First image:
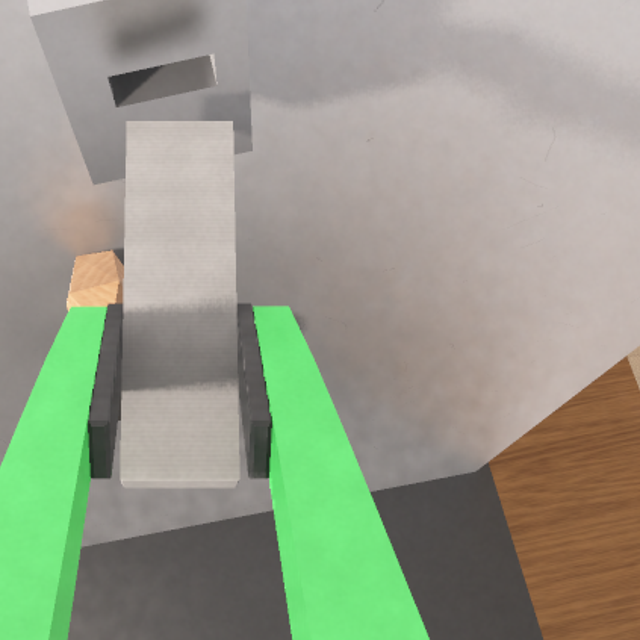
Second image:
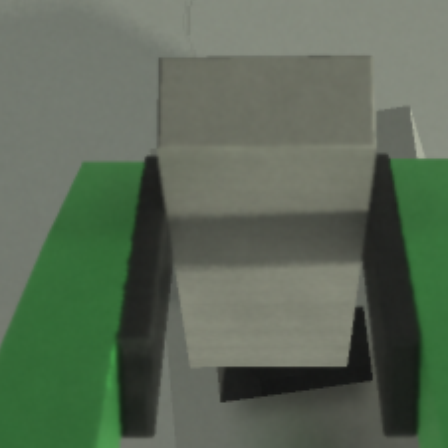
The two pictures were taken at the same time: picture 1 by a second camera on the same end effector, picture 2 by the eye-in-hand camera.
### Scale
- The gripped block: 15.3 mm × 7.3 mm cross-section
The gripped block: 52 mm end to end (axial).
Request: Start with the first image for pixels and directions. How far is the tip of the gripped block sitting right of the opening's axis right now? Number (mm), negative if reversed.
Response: 0.7
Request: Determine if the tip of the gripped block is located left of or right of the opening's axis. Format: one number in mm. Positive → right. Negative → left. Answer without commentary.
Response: 0.7
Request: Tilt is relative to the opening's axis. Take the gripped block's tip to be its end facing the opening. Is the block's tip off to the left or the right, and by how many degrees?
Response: The right, 11°
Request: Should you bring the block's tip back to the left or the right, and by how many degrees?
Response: The left, 11°
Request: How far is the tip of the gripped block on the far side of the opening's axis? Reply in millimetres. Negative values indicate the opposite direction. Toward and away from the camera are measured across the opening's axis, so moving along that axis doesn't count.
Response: 0.3
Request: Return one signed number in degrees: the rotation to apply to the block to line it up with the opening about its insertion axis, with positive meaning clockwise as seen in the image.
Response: -5
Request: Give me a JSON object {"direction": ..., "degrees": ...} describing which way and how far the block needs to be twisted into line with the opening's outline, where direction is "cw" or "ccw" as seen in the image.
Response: {"direction": "ccw", "degrees": 5}
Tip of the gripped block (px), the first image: (179, 132)
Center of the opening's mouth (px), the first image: (163, 81)
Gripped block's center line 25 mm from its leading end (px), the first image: (179, 293)
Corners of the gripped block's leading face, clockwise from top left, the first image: (126, 120), (233, 120), (230, 144), (129, 144)
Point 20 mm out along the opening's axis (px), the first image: (188, 196)
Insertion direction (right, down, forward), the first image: [-0.18, -0.92, 0.35]
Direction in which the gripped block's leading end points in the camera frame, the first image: [0.00, -0.96, 0.29]
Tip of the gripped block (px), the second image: (268, 331)
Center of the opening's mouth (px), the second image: (292, 354)
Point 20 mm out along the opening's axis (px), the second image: (254, 305)
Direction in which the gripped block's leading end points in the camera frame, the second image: [0.02, 0.39, 0.92]
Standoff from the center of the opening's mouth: 9.2 mm
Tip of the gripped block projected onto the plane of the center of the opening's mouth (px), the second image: (284, 352)
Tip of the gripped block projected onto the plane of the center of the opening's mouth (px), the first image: (168, 81)
